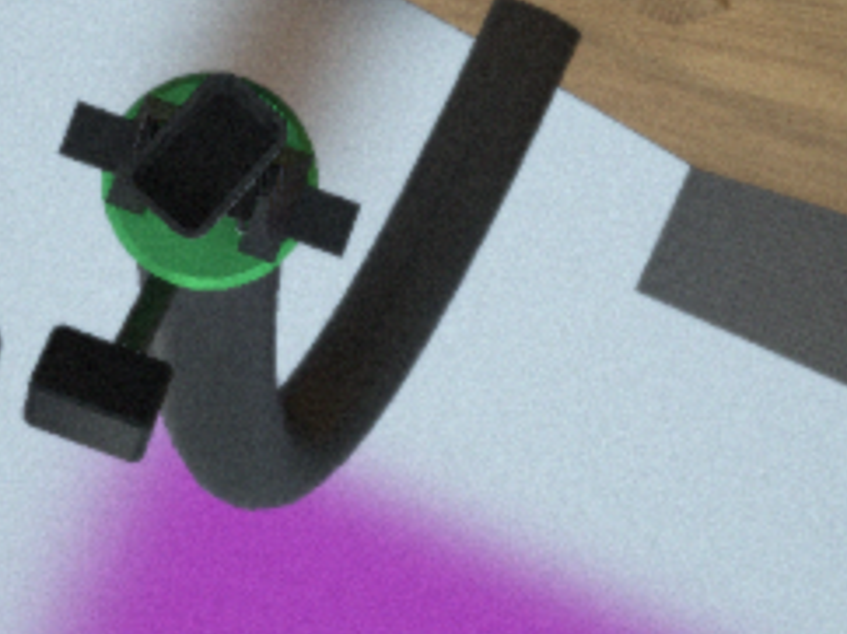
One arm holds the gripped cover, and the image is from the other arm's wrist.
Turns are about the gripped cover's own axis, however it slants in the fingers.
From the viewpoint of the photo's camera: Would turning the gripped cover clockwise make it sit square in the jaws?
No

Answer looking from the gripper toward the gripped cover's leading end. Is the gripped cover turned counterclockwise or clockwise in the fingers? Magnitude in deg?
Counterclockwise, 22°

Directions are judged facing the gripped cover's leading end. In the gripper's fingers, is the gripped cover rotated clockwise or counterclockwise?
Clockwise

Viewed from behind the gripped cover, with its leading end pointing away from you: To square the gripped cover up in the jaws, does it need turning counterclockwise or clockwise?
Clockwise

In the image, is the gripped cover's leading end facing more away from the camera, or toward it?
Toward
